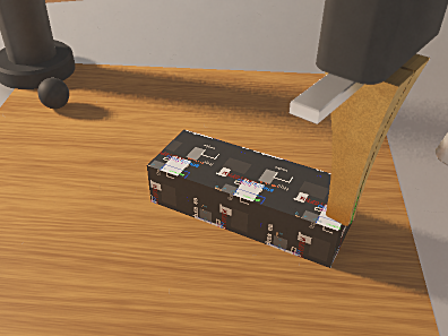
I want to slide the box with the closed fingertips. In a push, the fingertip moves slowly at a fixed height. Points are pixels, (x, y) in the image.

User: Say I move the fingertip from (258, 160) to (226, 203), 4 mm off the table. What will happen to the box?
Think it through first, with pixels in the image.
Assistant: In the image, it goes mostly down.
The center of mass is at (250, 192). Projected to the push's height, it's at (250, 206).
The push's line passes left of the center of mass.
Pushing down, left of the center of mass, turns it counterclockwise.
Answer: It slides, and turns counterclockwise by about 25° (seen from above).
